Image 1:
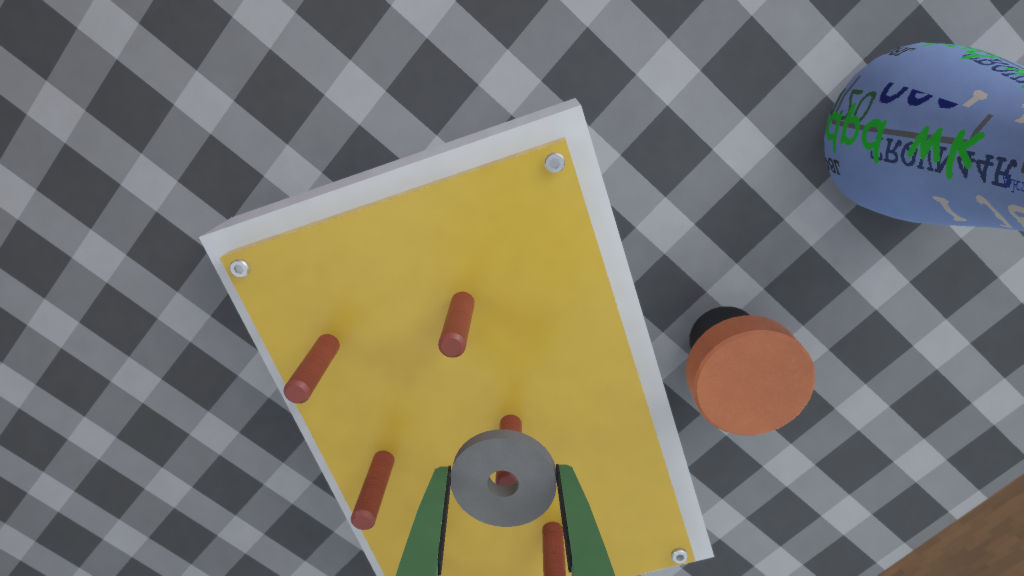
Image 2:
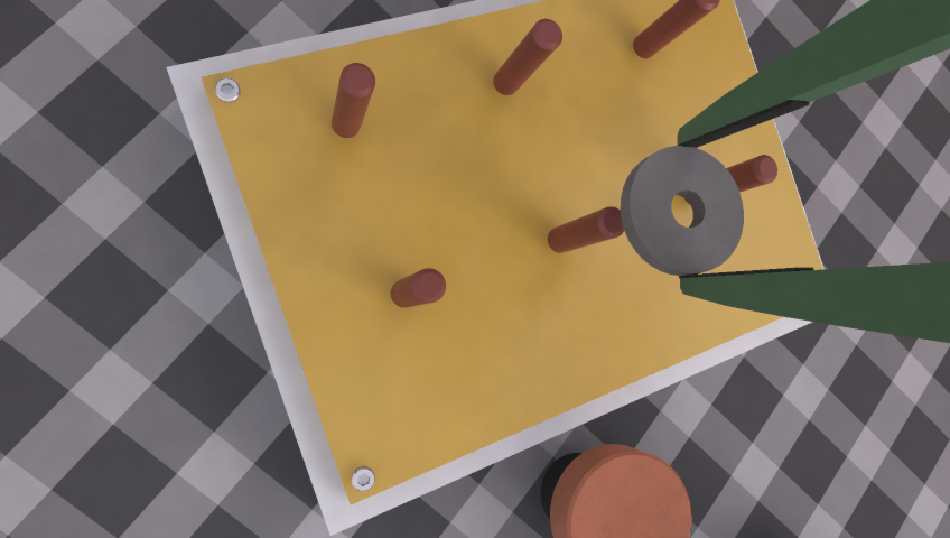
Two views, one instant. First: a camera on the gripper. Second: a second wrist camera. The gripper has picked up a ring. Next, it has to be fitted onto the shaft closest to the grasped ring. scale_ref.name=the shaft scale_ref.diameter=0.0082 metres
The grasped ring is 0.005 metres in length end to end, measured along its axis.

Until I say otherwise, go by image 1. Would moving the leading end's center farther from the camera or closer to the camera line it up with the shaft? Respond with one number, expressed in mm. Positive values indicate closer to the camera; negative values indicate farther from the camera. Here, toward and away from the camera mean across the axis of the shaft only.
-12

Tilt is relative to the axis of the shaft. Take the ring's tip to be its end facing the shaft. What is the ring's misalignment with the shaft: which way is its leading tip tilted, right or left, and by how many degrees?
Right, 3 degrees
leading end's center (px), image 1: (504, 473)
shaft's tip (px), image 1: (507, 483)
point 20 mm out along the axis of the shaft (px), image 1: (505, 527)
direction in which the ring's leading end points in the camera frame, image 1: [0.07, -0.35, 0.93]
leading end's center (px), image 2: (676, 213)
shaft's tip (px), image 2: (614, 221)
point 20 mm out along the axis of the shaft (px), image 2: (656, 207)
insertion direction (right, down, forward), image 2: [-0.27, 0.08, 0.96]
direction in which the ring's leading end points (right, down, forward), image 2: [-0.27, 0.12, 0.95]
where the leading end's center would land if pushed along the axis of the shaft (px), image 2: (654, 220)
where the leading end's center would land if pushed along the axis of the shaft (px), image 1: (505, 453)
